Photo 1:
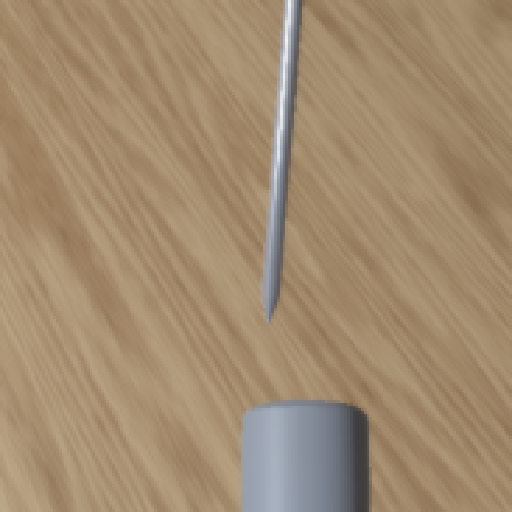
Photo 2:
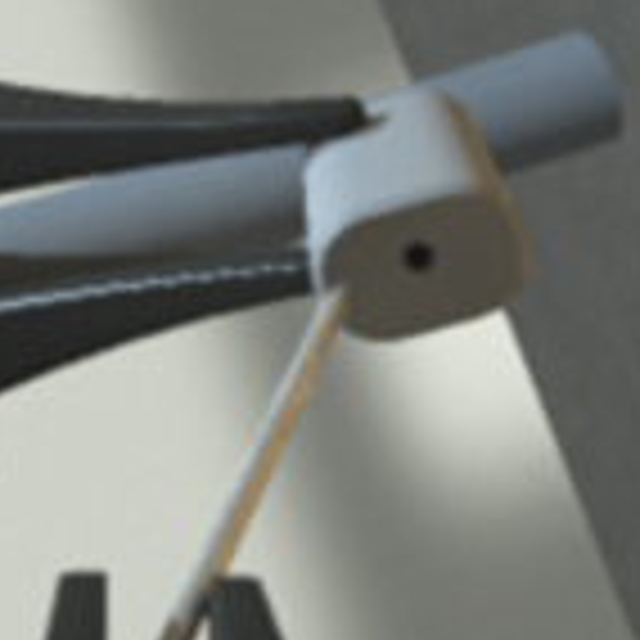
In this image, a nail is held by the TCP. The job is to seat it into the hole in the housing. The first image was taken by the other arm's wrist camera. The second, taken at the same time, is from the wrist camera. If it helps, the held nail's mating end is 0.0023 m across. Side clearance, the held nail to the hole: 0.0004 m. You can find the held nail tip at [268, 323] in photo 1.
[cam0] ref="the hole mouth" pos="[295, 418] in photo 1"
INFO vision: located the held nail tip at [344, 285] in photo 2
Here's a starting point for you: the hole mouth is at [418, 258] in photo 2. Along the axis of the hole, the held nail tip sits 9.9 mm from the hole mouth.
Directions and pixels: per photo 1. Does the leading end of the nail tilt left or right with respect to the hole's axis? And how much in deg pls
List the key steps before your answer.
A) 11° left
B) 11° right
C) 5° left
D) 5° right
Leading end at [268, 323]
30 mm back along its center line: [288, 69]
If it were straight, that would be at [269, 100]
The difference has a component of 19.6 px right
At about 8.14 px/mm, that's 19.6 / 8.14 = 2.4 mm
Its rear end leans asin(2.4 / 30) = 5° that way, so its leading end points left
So: C
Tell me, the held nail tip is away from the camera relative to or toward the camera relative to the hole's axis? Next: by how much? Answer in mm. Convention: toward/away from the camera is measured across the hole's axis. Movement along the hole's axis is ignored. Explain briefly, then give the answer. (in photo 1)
Photo 1: leading end at [268, 323], hole at [295, 418]
Photo 2: leading end at [344, 285], hole at [418, 258]
Let g be the gap along the axis, d the offset away from photo 1's camera, and s the offset to the right in photo 1
s ≈ -3.3 mm
In photo 1 it looks 11.2 mm out along the axis: 0.98 g - 0.21 d = 11.2
In photo 2 it looks -7.1 mm across the axis (right is positive): 1.0 d + 0.04 s = -7.1
Solving: g = 9.9 mm, d = -7.0 mm
So: toward, 7.0 mm
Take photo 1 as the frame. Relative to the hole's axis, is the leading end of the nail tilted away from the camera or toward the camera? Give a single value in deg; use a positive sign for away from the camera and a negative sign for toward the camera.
+18
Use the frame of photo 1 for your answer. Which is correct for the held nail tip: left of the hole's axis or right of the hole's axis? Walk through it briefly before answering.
Leading end at [268, 323], hole at [295, 418]
Gap along the axis ≈ 9.9 mm
Pushed straight in, it lands at [268, 405]
Its miss has a component of 27.8 px left
Scale that way ≈ 8.44 px/mm
Offset = 27.8 / 8.44 = 3.3 mm
So: left
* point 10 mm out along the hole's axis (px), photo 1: [295, 340]
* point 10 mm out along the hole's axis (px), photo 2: [428, 298]
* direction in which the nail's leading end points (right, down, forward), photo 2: [0.40, -0.42, 0.81]
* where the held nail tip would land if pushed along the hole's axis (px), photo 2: [339, 247]
